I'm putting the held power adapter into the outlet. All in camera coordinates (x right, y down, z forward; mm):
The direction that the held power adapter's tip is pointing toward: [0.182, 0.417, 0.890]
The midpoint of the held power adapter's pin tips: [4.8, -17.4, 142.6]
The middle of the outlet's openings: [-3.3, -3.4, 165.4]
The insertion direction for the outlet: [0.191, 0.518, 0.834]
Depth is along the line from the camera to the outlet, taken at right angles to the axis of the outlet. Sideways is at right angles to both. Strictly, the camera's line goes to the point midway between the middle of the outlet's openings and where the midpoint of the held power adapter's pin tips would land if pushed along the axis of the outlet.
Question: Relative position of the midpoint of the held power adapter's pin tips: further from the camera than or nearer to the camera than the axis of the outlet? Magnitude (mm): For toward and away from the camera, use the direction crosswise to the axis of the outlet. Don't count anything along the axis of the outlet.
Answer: 3.3 mm nearer

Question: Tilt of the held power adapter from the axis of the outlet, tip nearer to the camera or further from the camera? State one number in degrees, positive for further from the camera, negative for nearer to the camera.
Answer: 7

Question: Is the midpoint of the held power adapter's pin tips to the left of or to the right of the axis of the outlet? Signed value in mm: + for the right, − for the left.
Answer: 12.6
